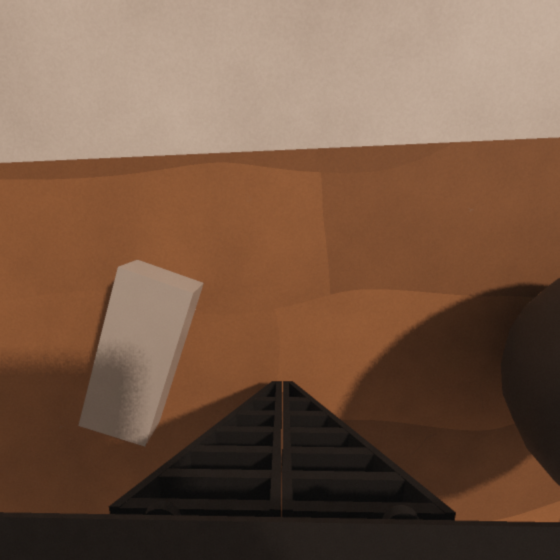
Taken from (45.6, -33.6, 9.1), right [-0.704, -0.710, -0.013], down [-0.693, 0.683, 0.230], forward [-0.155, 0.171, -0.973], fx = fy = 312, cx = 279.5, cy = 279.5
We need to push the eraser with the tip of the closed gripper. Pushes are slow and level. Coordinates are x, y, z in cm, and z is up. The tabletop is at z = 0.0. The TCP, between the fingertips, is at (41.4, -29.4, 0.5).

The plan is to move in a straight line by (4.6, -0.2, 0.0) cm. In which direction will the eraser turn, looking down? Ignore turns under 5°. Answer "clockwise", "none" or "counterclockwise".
counterclockwise
